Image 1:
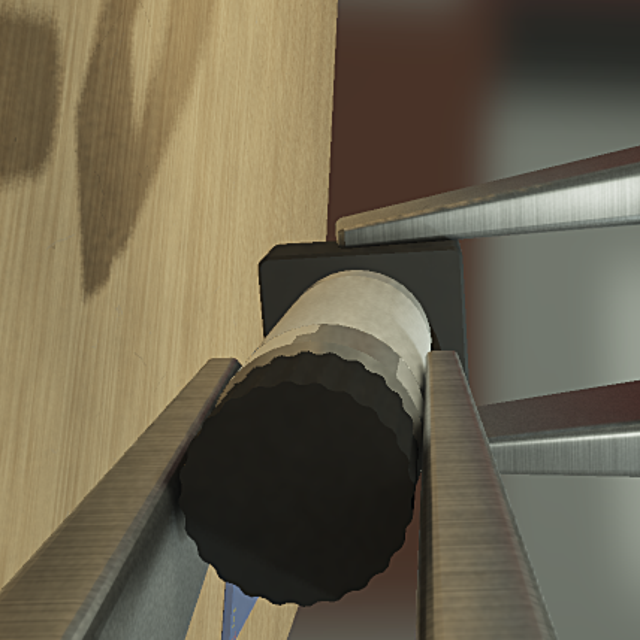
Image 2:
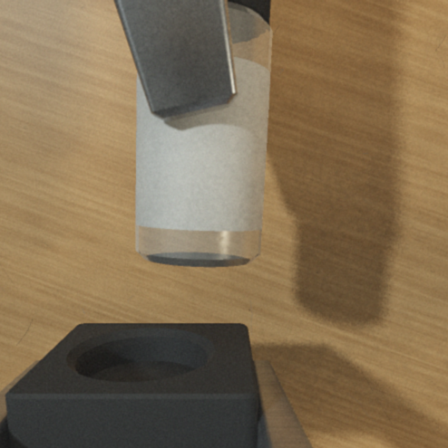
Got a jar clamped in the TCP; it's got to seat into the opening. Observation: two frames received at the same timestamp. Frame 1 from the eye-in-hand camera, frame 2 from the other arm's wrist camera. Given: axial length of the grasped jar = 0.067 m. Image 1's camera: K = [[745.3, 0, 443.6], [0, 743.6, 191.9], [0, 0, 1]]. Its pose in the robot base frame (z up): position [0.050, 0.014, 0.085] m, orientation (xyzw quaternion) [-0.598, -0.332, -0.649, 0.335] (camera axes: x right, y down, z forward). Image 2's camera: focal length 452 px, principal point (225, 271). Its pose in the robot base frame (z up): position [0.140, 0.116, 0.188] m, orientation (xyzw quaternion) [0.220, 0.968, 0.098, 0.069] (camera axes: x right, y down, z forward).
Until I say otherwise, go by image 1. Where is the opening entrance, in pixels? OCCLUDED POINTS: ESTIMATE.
(365, 364)

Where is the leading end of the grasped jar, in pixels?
(358, 339)

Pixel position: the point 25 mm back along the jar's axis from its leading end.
(342, 379)

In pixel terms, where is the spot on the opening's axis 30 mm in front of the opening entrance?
(354, 417)

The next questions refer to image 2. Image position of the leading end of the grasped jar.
(198, 258)

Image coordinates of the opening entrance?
(142, 350)

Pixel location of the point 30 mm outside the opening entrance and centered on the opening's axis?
(138, 237)

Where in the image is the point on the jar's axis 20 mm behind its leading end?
(200, 177)

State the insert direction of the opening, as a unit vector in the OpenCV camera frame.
[0.00, 0.98, 0.19]

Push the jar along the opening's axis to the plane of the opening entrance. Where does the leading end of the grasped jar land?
(199, 352)

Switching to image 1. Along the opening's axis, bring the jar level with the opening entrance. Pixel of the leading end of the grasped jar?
(367, 306)

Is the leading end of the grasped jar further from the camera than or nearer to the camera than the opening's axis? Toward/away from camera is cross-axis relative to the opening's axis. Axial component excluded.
Nearer

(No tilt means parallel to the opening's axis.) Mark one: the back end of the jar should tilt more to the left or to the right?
right

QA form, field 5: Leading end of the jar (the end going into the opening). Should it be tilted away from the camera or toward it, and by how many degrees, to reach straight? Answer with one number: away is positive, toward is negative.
-2°

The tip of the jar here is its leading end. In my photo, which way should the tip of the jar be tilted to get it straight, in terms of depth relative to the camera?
Toward the camera

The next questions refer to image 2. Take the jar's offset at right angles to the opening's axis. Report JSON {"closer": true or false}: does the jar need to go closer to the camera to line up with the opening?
{"closer": false}
